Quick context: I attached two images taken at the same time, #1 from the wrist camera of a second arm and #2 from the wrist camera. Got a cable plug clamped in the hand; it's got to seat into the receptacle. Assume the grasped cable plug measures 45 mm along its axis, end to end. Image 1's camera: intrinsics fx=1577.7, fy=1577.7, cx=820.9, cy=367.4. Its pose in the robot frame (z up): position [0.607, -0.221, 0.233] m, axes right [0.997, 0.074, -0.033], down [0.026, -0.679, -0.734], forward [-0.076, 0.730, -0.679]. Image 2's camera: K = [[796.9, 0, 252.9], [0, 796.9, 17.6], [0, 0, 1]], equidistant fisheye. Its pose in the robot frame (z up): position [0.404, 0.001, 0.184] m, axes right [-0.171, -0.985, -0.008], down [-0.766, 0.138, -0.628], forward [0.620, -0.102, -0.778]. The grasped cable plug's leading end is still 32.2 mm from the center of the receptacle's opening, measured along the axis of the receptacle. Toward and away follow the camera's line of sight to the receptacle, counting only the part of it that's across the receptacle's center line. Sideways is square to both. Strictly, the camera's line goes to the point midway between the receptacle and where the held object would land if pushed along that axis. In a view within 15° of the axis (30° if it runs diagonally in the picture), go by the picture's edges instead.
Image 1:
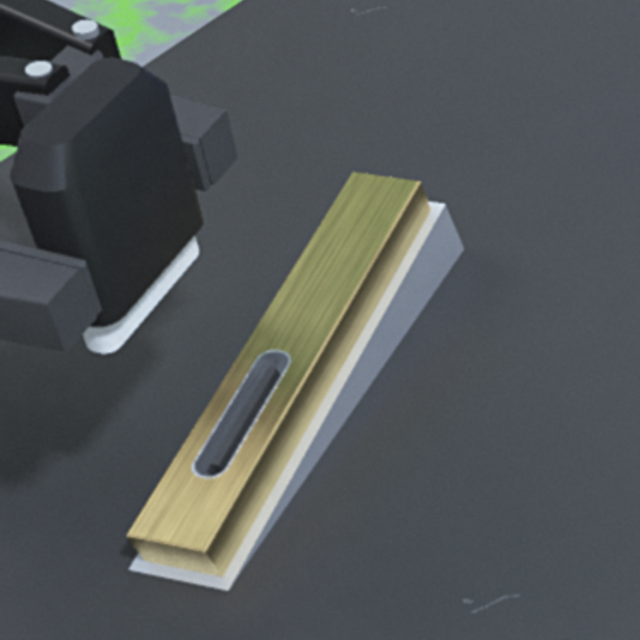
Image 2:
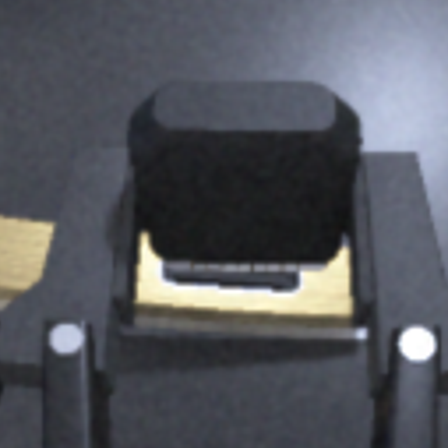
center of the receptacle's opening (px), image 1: (242, 412)
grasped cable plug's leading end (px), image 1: (145, 297)
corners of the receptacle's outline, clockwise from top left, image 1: (264, 349), (293, 354), (219, 478), (188, 472)
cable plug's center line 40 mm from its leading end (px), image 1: (89, 122)
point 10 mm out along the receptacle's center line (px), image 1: (224, 381)
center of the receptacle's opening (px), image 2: (231, 275)
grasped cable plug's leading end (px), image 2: (245, 256)
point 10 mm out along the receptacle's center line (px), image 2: (236, 259)
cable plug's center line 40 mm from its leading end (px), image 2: (244, 125)
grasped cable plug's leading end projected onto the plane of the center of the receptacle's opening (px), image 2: (225, 309)
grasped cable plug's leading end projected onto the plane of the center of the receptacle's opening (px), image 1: (209, 402)
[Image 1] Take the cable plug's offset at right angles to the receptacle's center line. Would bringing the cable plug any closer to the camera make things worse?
No
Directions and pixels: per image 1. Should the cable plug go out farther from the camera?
No
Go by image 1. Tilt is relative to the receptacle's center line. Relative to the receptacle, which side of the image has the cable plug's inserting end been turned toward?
Left
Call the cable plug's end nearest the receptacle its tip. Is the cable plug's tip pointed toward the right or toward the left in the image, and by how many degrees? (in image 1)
Toward the left, 10°
